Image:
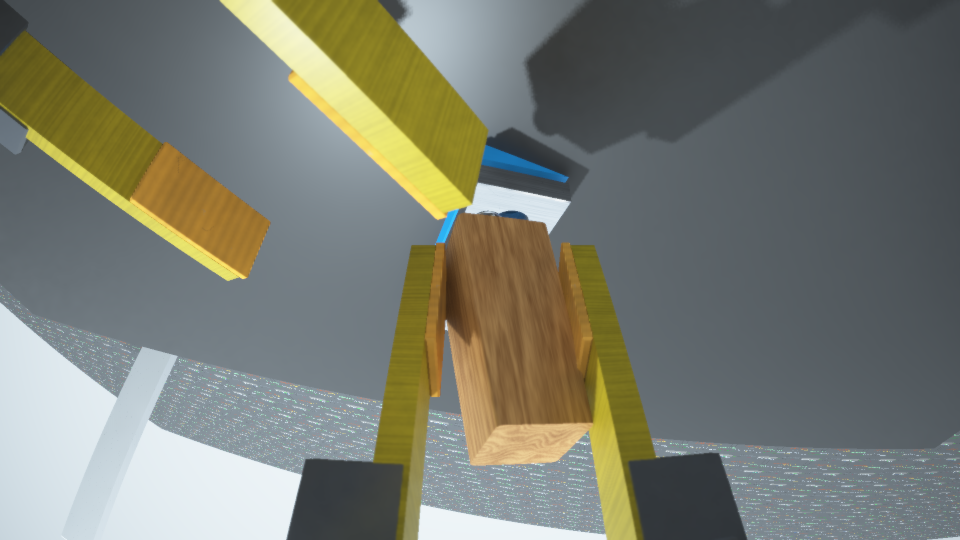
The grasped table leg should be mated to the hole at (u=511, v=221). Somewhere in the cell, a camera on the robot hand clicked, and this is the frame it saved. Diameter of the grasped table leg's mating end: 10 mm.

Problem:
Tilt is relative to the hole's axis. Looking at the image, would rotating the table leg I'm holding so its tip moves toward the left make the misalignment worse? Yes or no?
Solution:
Yes
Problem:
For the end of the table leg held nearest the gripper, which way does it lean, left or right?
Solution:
right
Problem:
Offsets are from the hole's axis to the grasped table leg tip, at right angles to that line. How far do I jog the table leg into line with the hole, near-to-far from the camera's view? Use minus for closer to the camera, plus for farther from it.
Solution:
+16.1 mm
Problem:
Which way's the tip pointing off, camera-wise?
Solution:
Away from the camera.
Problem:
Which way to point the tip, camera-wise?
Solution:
Toward the camera.
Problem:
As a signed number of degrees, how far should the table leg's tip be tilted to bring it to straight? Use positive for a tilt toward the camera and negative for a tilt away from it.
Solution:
+8°
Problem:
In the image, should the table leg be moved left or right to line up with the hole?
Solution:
Right
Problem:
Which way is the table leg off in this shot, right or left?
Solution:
It's off to the left.
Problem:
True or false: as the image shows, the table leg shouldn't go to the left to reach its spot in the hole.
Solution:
True
